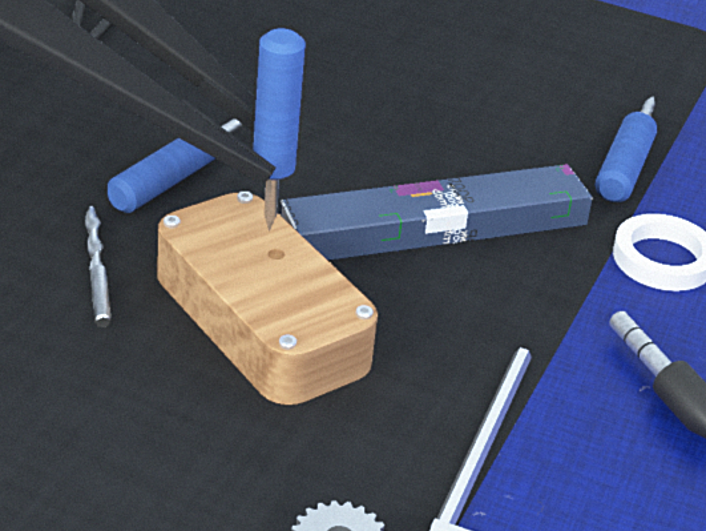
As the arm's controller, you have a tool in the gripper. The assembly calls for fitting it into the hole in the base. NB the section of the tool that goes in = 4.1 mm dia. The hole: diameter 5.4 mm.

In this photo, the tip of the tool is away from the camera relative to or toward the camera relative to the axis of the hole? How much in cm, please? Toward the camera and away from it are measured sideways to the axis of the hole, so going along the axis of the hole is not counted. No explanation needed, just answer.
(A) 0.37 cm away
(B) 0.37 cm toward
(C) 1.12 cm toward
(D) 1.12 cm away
A
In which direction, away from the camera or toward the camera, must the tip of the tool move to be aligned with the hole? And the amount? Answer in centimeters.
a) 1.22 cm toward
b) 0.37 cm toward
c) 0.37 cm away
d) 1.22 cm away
b
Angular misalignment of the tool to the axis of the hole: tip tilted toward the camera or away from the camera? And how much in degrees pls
0 degrees
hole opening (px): (276, 254)
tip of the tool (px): (269, 230)
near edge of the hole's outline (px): (275, 259)
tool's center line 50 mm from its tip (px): (278, 92)
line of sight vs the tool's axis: 53 degrees
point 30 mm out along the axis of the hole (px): (282, 174)
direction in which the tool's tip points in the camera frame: [-0.08, 0.83, 0.56]
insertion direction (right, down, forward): [-0.08, 0.83, 0.56]
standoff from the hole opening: 0.64 cm
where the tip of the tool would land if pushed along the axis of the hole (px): (268, 246)
